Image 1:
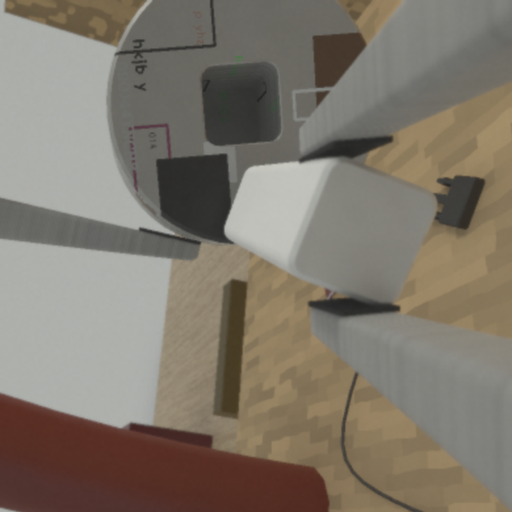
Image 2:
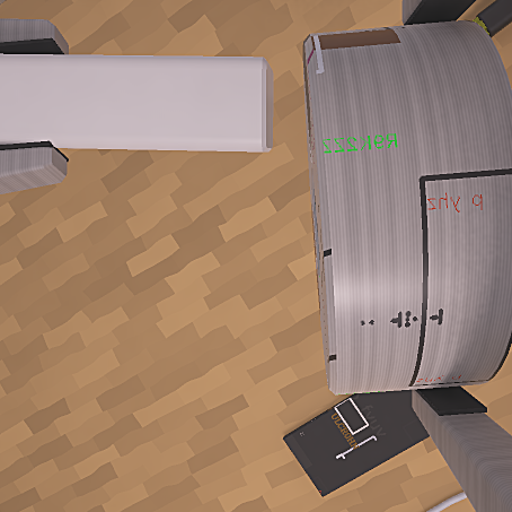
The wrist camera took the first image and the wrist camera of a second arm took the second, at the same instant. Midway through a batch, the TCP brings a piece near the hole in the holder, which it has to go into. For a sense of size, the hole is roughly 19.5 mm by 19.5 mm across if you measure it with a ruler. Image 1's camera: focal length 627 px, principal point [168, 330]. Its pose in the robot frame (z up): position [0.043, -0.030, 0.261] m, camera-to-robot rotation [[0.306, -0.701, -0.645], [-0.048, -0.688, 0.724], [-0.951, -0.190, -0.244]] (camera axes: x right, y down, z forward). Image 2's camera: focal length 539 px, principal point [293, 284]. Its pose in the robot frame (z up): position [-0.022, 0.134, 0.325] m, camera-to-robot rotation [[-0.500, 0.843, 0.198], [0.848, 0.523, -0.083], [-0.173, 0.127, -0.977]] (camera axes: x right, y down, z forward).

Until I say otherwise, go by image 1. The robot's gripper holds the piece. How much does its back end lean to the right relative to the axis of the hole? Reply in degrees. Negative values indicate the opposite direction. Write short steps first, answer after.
Tip at [269, 213]
50 mm back along its center line: [336, 228]
If it were straight, that would be at [335, 195]
The difference has a component of 1.8 px to the right
At about 5.87 px/mm, that's 1.8 / 5.87 = 0.3 mm
Its back end leans asin(0.3 / 50) = 0° that way
So: 0
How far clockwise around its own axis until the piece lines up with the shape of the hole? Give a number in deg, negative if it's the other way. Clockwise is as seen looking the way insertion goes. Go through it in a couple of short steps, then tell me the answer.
Across its tip, its midline runs from [256, 246] to [282, 179]
Matched to the hole, that would run from [270, 247] to [267, 177]
So it's rolled about 25° clockwise
So: -25
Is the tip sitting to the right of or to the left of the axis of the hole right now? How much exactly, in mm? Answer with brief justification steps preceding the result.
Tip at [269, 213], hole at [241, 103]
Gap along the axis ≈ 7.9 mm
Pushed straight in, it lands at [262, 214]
Its miss has a component of 22.3 px to the right
Scale that way ≈ 3.89 px/mm
Offset = 22.3 / 3.89 = 5.7 mm
So: Right, 5.7 mm
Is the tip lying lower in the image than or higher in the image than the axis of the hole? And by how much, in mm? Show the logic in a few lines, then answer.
Tip at [269, 213], hole at [241, 103]
Gap along the axis ≈ 7.9 mm
Pushed straight in, it lands at [262, 214]
Its miss has a component of 111.0 px toward the bottom of the picture
Scale that way ≈ 4.03 px/mm
Offset = 111.0 / 4.03 = 27.5 mm
So: Lower, 27.5 mm
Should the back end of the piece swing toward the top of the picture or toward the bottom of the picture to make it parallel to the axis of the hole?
Up
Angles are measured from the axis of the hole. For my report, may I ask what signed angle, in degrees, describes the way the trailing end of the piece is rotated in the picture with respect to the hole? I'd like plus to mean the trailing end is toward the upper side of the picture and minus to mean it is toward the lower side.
-6°
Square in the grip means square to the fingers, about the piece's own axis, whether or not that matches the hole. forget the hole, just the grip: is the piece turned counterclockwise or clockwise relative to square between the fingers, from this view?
clockwise
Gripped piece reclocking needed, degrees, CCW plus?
+25°
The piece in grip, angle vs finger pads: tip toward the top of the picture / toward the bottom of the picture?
Up
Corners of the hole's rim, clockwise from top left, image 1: [200, 66], [277, 60], [282, 140], [206, 146]
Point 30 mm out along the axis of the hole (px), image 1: [268, 69]
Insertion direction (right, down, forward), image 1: [-0.06, -0.13, 0.99]
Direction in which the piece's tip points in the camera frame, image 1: [-0.07, -0.23, 0.97]
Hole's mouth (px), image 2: [315, 222]
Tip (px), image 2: [269, 107]
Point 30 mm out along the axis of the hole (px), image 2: [169, 234]
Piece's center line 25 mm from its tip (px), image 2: [157, 106]
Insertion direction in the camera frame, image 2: [1.00, -0.08, -0.03]
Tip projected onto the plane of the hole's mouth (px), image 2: [305, 104]
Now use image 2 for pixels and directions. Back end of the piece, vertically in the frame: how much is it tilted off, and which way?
6°, up
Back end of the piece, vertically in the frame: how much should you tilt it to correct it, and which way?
6°, down
